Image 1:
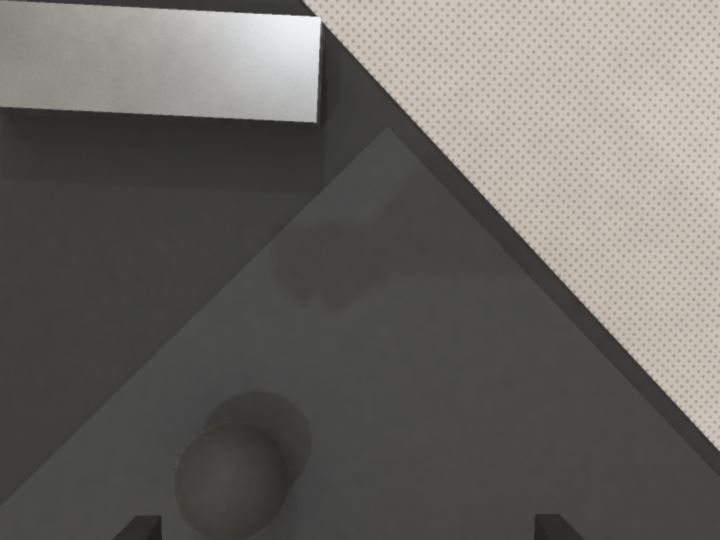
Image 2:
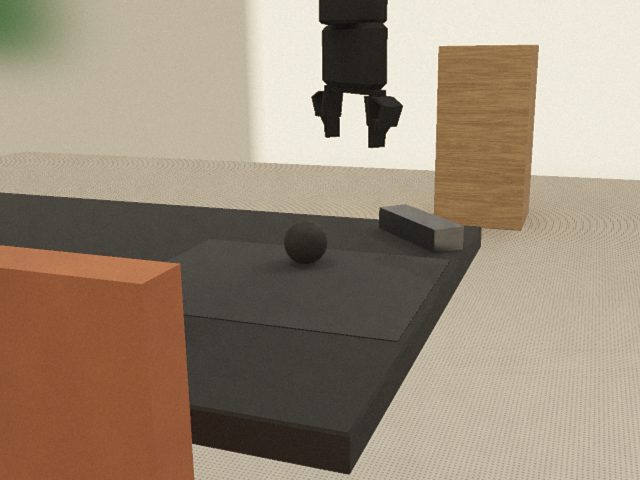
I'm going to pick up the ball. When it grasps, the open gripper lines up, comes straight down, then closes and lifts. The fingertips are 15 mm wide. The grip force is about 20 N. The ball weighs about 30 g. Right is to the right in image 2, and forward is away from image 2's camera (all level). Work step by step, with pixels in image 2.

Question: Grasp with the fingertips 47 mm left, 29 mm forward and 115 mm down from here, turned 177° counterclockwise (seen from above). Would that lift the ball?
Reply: Open fingertips: (293, 238) and (323, 257)
Their height above the table: 17 mm
Way in: clear.
The fingers overlap it by 29 mm from their tips.
Width at the pads: 45 mm
Once gripped, the pads press on it head-on.
Weight: about 30 g
Center of mass: (305, 242), 2 mm horizontally from the middle of where it's gripped
The pads can hold that.
Answer: Yes.
